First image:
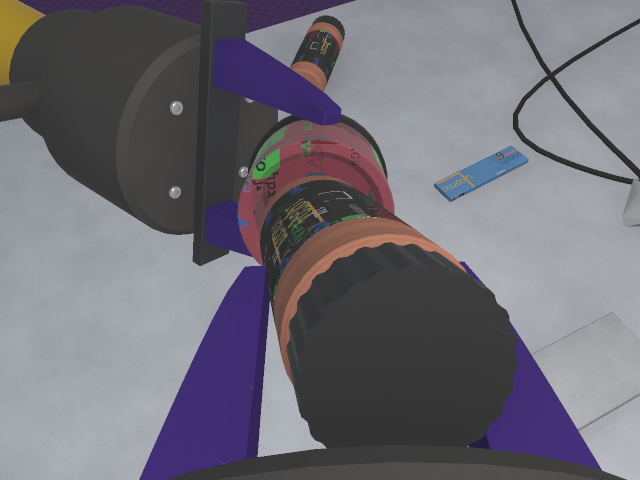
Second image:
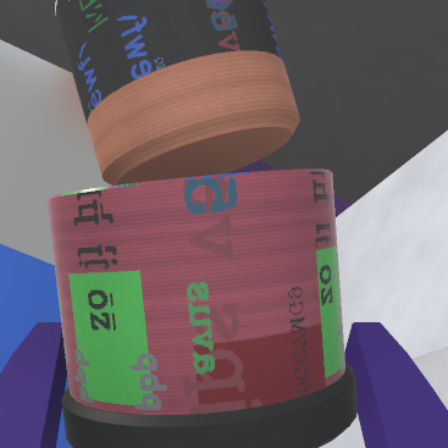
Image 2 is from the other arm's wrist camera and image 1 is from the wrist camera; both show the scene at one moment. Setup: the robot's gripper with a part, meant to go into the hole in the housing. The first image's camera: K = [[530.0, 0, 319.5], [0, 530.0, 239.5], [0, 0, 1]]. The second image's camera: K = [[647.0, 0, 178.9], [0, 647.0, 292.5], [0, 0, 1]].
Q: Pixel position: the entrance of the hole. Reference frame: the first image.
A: [316, 218]
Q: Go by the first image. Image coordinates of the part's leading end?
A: [316, 232]
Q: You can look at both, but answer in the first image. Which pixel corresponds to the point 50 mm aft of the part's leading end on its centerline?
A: [352, 287]
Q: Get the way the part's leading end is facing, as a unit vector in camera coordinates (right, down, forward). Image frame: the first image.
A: [-0.16, -0.25, 0.96]
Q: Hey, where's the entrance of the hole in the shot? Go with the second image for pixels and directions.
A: [188, 186]
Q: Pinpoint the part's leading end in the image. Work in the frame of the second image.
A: [203, 162]
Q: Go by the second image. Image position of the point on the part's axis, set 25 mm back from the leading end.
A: [164, 26]
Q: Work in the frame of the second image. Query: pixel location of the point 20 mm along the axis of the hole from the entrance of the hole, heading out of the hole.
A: [177, 67]
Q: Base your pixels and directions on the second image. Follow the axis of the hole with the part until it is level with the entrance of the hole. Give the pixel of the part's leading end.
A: [205, 184]
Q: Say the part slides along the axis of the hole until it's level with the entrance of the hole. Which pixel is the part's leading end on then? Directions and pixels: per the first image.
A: [316, 227]
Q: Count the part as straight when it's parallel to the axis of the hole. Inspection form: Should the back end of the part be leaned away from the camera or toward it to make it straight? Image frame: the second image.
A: The back end should be leaned 7.9° toward the camera.
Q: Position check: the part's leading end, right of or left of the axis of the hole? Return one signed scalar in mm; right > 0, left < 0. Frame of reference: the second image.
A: 3.0
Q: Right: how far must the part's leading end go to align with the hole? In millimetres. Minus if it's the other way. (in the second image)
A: -3.0
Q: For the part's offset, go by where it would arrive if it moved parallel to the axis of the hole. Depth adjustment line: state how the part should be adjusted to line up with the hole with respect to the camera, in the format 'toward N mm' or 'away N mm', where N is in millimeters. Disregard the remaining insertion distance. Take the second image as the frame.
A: toward 0.8 mm
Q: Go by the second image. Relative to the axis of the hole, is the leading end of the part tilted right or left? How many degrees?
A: Right, 10.8°
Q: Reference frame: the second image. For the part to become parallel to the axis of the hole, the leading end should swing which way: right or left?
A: Left
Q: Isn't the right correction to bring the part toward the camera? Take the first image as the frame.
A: Yes
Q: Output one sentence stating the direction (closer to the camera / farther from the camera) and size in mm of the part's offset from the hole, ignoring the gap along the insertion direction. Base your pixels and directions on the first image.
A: The part is 3.1 mm farther from the camera.
